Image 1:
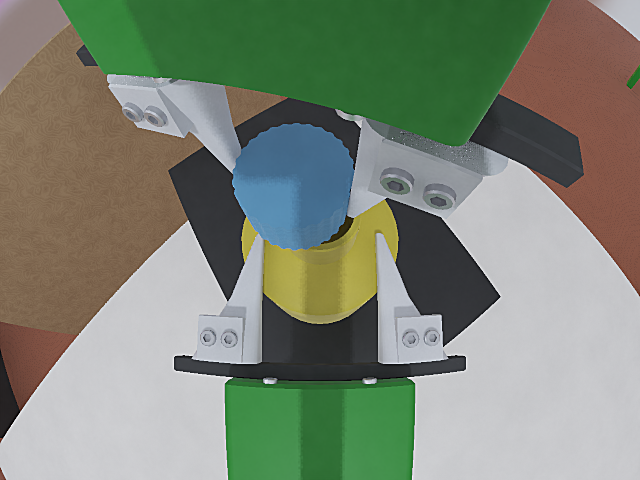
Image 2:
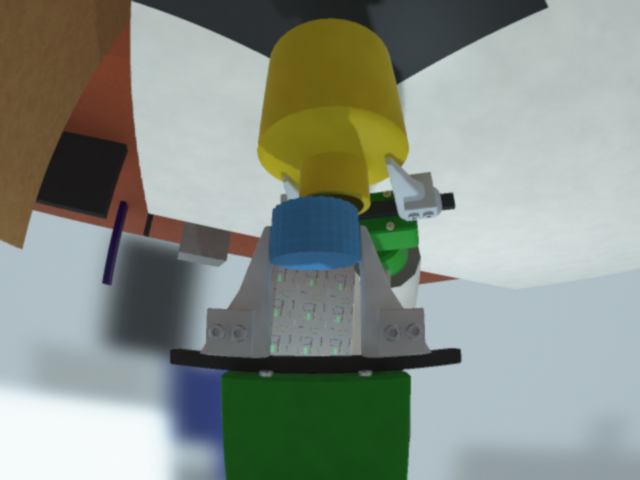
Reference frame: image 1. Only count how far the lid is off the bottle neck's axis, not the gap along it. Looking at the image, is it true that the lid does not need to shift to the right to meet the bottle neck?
No

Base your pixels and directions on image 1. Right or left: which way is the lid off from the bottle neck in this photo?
It's off to the left.

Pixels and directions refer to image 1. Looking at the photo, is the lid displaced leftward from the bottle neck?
Yes

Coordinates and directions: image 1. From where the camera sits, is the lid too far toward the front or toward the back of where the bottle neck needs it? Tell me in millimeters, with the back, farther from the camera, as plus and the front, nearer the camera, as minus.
+3.1 mm
